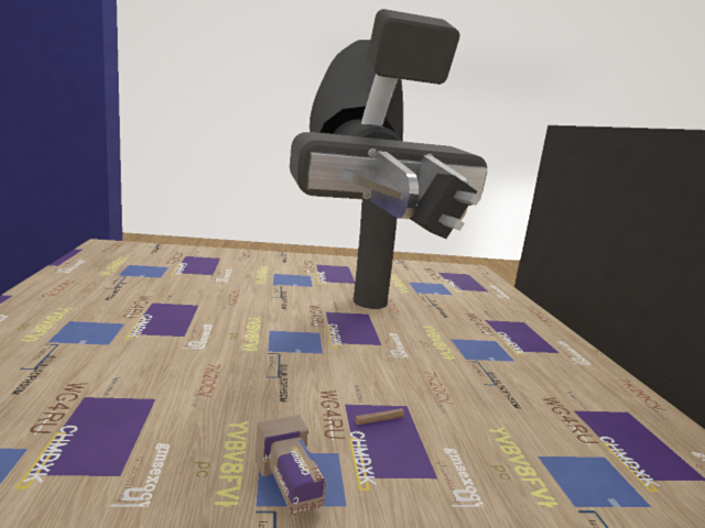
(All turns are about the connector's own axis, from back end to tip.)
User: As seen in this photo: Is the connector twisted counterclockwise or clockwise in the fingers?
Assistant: clockwise
